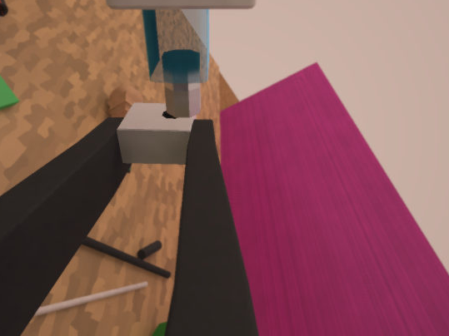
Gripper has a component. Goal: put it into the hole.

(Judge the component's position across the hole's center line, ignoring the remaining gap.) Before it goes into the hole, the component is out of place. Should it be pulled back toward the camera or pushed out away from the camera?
Pushed out
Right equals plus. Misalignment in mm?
3.3 mm
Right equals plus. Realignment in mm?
-3.3 mm
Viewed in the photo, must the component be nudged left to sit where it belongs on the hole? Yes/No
Yes
